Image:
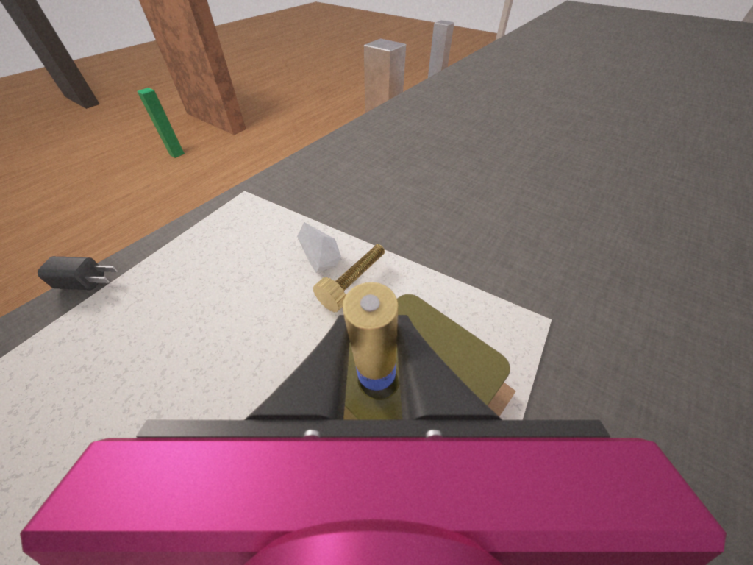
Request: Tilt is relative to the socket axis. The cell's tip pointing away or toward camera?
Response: away
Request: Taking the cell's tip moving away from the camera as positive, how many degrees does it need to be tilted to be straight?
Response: -3.8°
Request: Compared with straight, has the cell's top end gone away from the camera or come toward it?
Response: Toward
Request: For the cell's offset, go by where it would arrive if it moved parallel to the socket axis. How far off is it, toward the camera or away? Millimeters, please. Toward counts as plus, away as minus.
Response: -1.4 mm
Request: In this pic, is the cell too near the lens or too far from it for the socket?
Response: Too far
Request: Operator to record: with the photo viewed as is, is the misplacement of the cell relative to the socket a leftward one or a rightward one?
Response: Leftward
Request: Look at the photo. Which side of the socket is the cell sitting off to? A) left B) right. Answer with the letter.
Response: A
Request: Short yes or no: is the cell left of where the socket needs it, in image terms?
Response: Yes
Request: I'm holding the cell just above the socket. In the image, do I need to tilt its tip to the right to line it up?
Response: No
